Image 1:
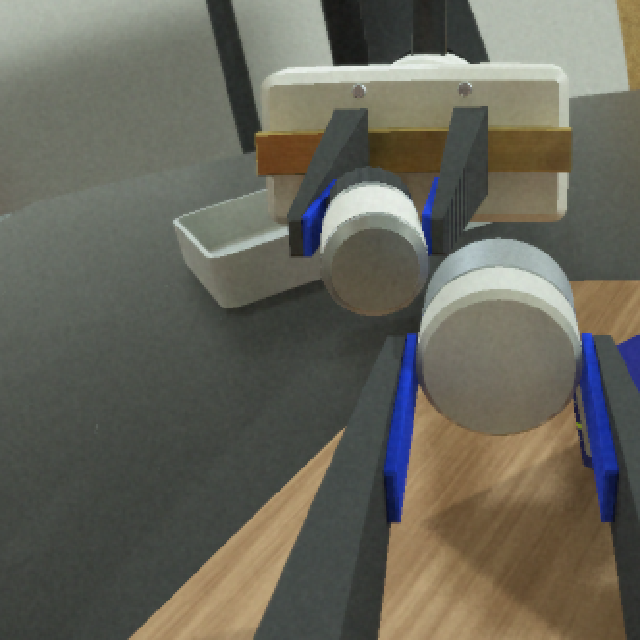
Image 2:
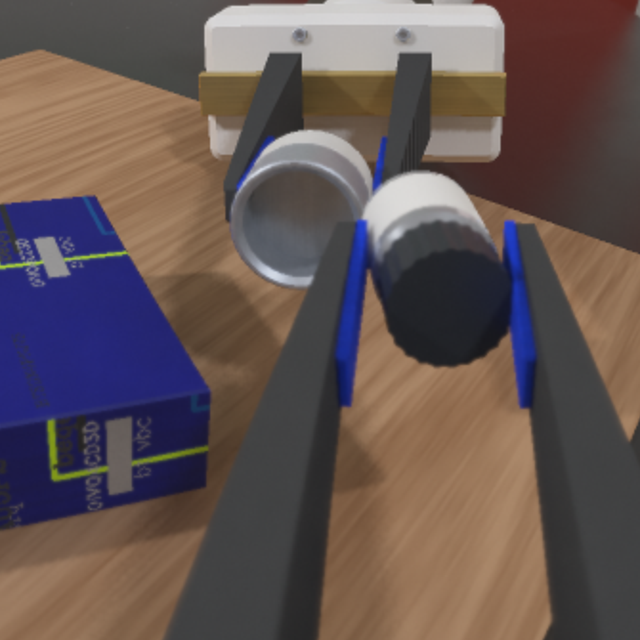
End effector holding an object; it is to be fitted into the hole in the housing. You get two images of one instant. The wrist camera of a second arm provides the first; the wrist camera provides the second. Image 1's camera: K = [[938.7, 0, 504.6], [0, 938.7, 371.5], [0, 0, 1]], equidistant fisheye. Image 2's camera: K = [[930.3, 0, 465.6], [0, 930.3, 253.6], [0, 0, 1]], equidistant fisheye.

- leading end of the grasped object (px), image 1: [375, 270]
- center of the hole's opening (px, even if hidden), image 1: [499, 306]
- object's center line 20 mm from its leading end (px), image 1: [371, 235]
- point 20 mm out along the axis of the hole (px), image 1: [498, 265]
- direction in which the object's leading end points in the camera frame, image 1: [0.17, 0.48, -0.86]
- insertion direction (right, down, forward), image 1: [0.01, 0.49, -0.87]
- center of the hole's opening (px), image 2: [297, 227]
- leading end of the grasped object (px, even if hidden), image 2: [416, 221]
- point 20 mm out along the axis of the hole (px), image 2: [282, 267]
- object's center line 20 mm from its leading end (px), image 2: [433, 263]
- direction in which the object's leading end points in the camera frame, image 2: [-0.19, -0.39, 0.90]
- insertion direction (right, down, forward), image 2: [-0.03, -0.38, 0.92]
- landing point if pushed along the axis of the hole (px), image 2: [417, 207]
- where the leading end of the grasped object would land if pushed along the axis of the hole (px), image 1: [370, 286]

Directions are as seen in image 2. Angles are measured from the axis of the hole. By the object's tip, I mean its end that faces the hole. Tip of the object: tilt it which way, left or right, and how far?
9° to the right

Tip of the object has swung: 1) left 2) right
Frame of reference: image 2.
1

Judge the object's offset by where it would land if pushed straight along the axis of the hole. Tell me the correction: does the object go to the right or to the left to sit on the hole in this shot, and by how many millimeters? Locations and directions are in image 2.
To the left, 22.4 millimeters

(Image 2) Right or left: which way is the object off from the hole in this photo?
It's off to the right.

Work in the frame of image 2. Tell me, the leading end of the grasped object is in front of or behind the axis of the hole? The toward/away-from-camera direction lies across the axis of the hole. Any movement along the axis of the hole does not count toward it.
in front

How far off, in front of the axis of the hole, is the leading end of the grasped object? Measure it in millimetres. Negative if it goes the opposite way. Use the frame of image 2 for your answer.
+9.7

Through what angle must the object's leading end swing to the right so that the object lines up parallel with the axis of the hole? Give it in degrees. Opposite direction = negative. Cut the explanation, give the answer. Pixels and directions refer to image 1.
-9

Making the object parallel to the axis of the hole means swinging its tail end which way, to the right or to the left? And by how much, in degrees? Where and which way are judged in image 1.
9° right

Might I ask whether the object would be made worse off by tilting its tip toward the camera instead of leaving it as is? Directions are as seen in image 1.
Yes
